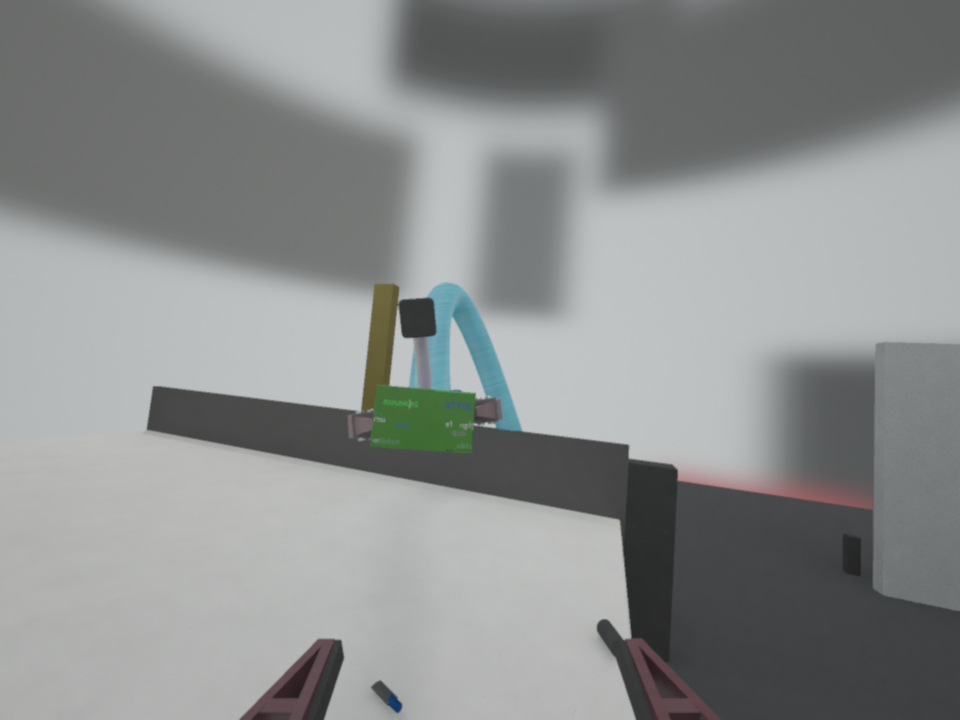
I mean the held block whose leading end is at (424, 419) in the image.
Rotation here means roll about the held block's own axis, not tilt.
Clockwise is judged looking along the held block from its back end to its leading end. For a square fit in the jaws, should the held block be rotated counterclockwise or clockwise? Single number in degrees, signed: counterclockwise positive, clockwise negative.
-11
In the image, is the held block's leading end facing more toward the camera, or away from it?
toward
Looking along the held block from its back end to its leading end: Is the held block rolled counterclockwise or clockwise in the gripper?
counterclockwise
